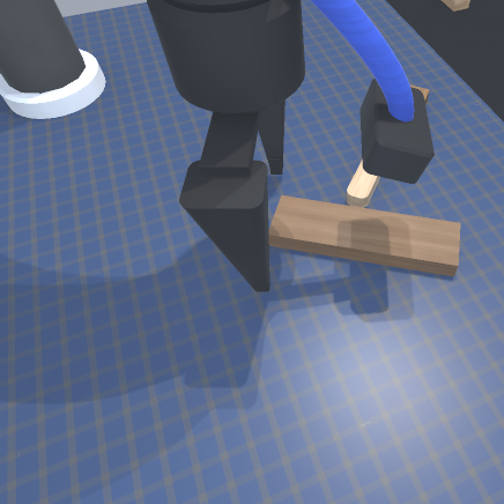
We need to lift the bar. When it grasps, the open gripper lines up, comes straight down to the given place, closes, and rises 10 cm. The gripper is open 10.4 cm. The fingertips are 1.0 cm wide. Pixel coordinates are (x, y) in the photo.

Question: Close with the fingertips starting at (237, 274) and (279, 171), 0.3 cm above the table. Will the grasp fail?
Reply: Yes
